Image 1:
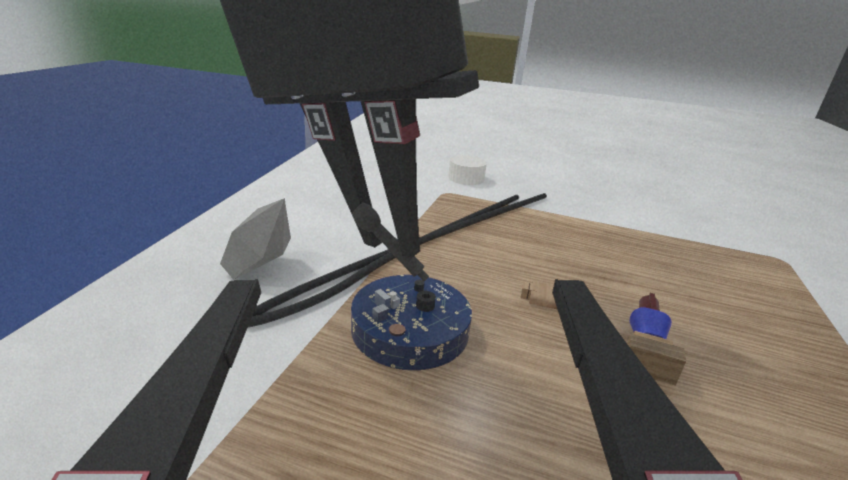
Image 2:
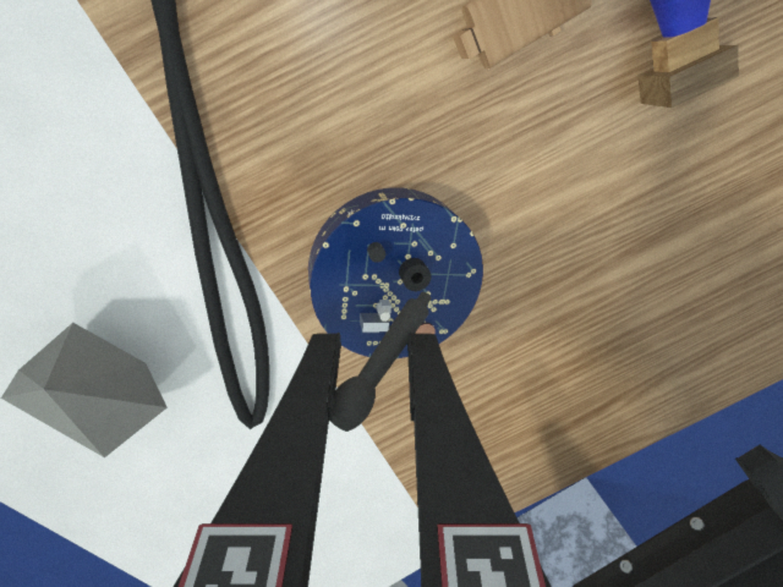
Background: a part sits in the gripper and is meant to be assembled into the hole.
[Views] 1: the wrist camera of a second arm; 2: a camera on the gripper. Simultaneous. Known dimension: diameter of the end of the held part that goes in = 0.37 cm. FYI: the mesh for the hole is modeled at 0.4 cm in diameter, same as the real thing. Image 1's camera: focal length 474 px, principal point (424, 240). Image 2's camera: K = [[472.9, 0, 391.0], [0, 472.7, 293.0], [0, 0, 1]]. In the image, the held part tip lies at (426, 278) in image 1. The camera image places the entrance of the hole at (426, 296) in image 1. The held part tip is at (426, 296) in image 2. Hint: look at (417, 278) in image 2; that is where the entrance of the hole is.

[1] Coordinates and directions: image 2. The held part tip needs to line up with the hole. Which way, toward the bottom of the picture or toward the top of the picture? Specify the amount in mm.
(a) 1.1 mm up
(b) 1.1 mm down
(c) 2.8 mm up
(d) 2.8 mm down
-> a
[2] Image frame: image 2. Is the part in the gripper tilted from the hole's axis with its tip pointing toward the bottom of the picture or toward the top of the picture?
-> Up
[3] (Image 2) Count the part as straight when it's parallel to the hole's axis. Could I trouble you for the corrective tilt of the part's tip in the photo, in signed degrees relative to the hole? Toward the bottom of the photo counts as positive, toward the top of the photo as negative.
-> +21°
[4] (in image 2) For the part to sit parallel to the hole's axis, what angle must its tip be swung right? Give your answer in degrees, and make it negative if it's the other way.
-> -42
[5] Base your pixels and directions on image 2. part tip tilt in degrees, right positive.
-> 42
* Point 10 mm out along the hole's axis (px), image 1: (427, 278)
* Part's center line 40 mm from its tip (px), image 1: (367, 218)
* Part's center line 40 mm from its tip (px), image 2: (352, 401)
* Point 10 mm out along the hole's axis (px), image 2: (425, 292)
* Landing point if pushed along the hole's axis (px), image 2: (417, 281)
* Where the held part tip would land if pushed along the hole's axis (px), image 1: (424, 296)
